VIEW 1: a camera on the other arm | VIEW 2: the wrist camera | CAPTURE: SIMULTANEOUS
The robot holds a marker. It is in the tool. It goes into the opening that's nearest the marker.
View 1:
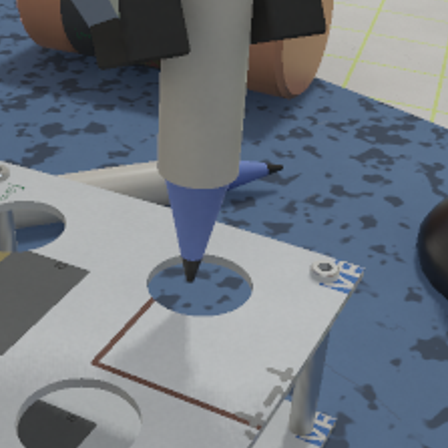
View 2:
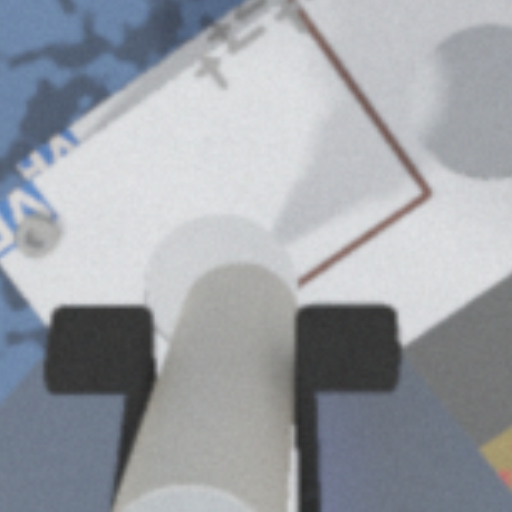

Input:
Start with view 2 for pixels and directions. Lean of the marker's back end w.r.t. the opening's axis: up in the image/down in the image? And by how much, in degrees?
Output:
0°
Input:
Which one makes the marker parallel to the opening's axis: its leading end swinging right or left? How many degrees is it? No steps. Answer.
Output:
Left, 2°
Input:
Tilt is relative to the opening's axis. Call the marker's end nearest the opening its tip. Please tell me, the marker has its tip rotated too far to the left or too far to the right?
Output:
Too far to the right.
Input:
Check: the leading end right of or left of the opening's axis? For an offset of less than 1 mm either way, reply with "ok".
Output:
Right
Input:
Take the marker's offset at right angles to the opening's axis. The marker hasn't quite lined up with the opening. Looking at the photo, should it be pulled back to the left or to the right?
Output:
It should be pulled back to the left.
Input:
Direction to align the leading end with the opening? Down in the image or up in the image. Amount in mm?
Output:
Down, 2.8 mm
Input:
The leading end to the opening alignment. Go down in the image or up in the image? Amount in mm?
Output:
Down, 2.8 mm
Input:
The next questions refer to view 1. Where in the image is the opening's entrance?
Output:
(199, 283)
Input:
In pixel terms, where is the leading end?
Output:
(190, 280)
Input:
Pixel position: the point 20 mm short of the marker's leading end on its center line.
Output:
(197, 170)
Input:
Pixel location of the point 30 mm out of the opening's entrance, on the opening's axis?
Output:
(205, 120)
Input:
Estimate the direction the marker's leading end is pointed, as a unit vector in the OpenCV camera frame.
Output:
[0.02, 0.75, 0.66]
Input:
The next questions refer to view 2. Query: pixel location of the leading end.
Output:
(249, 272)
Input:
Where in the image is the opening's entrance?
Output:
(220, 289)
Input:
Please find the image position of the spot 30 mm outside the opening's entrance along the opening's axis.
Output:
(211, 367)
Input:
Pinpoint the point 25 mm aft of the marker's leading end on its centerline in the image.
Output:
(237, 333)
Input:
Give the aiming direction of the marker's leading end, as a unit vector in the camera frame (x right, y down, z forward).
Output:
[0.03, -0.17, 0.99]
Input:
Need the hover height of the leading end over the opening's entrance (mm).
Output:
3.5 mm
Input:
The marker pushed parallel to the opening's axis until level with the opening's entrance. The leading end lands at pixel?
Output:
(250, 265)
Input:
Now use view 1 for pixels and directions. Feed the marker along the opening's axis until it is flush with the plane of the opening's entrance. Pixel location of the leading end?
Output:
(189, 298)
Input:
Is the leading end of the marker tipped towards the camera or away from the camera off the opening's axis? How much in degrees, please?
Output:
Towards, 1°
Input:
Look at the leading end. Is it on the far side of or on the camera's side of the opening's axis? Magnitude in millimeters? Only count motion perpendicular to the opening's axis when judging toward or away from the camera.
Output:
Camera's side, 4.1 mm
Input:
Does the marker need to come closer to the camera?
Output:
No.
